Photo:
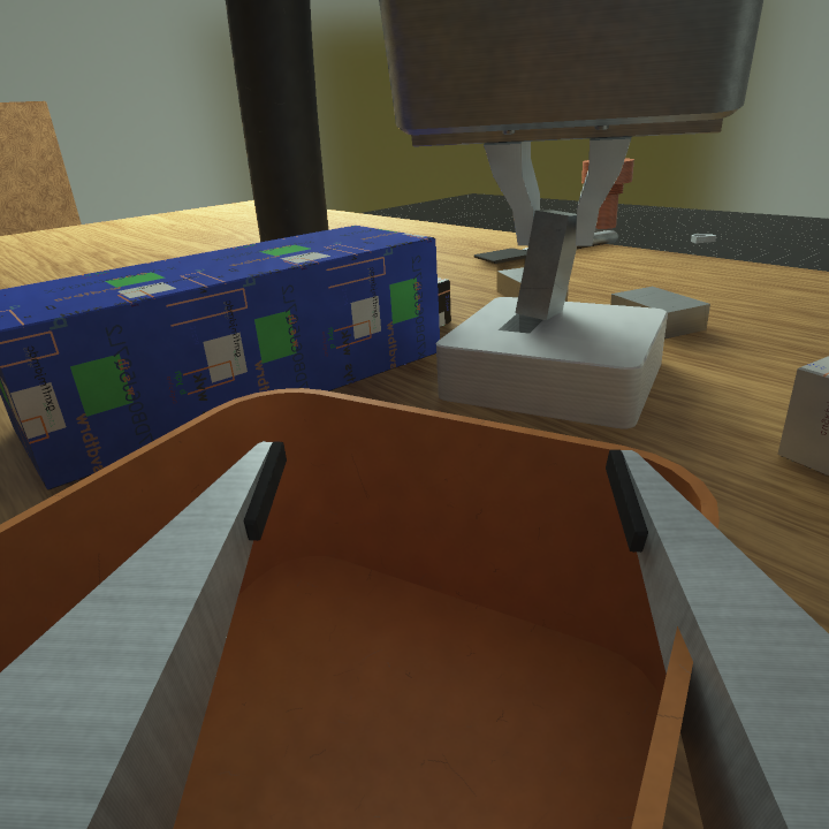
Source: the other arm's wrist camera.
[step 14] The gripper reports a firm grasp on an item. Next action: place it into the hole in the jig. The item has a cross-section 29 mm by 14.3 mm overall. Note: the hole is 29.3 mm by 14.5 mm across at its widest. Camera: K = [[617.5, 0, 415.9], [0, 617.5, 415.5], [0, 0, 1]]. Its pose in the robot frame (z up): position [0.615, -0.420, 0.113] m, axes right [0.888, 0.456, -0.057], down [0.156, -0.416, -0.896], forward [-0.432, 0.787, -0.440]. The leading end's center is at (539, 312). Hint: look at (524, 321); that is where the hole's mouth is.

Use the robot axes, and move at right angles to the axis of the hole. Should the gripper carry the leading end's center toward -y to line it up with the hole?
Yes

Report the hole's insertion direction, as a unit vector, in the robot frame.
[0.00, 0.00, -1.00]
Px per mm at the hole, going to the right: 2.2
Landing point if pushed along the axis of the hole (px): (539, 319)

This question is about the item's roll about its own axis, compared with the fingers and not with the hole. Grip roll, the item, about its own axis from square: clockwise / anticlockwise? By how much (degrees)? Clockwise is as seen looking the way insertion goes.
8° clockwise
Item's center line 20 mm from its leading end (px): (548, 267)
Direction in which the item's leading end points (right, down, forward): [-0.13, 0.92, 0.38]
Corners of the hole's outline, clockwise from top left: (497, 330), (519, 311), (549, 314), (529, 333)

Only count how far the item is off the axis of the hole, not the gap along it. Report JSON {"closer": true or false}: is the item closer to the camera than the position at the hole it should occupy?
{"closer": false}

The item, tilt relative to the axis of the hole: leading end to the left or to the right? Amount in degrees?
10° left

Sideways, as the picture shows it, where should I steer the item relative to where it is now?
Further left

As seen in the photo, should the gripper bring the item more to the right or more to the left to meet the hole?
It should bring it more to the left.

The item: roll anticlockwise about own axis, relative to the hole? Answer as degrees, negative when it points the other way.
0
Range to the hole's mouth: 28.8 cm

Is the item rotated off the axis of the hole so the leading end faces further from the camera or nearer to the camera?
Nearer

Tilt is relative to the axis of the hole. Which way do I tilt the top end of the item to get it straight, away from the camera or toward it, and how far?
Toward the camera, 6 degrees
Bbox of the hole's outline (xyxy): [497, 311, 549, 333]

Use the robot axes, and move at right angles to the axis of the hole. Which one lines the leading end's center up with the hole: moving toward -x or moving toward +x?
-x

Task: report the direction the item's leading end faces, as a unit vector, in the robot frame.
[-0.14, -0.15, -0.98]
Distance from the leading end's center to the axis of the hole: 8.0 mm
